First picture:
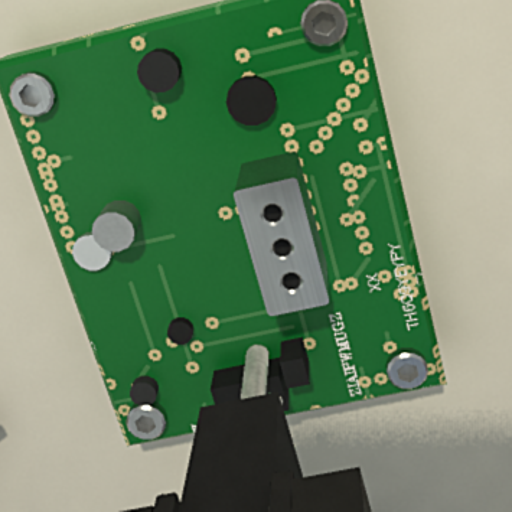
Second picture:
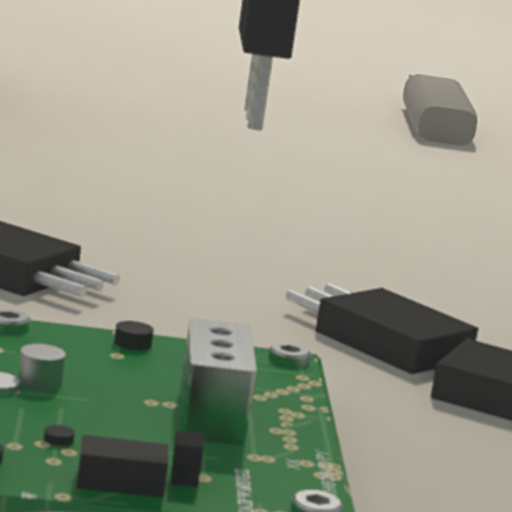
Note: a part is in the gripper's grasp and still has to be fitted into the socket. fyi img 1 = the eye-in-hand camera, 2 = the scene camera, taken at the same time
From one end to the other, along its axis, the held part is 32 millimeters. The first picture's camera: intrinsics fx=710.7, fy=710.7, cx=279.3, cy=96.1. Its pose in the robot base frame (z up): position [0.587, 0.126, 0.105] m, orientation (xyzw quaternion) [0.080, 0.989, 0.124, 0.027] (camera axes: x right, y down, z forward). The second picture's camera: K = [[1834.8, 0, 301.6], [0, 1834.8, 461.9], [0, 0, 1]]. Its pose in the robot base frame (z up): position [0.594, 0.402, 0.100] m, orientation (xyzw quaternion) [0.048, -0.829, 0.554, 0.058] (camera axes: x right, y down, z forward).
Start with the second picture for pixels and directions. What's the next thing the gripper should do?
It's lined up and straight, so slide it straight in.
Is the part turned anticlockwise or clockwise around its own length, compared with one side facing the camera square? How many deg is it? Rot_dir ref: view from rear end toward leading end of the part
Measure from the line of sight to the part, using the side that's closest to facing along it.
Anticlockwise, 4°
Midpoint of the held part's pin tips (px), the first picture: (271,402)
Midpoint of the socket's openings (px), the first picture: (282,248)
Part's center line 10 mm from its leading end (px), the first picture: (266,488)
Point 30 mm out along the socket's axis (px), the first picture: (272,398)
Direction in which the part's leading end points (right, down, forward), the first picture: [0.03, -0.25, 0.97]
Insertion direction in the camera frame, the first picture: [0.03, -0.25, 0.97]
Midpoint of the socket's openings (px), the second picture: (221,343)
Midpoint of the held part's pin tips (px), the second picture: (253,119)
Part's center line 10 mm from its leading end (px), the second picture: (264,41)
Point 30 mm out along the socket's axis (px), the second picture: (252,124)
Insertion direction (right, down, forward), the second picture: [-0.15, 0.91, 0.38]
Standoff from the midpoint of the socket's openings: 30.6 mm
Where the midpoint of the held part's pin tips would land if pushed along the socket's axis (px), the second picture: (221,343)
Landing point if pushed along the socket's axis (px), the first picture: (281,248)
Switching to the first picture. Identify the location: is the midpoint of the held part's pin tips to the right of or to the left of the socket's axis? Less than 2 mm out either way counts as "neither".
neither
